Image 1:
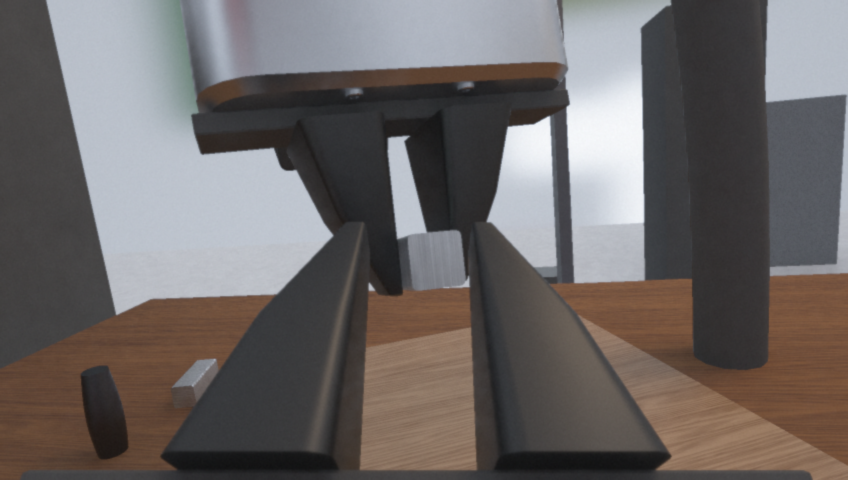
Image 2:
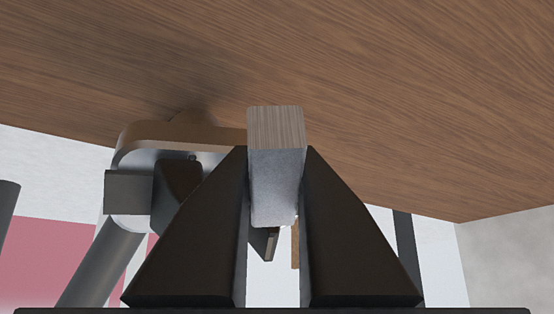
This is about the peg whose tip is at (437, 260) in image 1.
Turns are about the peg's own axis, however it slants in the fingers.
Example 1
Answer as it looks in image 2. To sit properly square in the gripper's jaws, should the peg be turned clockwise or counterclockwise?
clockwise
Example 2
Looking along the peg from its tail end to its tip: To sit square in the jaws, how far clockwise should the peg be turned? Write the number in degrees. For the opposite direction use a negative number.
4
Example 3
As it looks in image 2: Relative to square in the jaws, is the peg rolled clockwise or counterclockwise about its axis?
counterclockwise
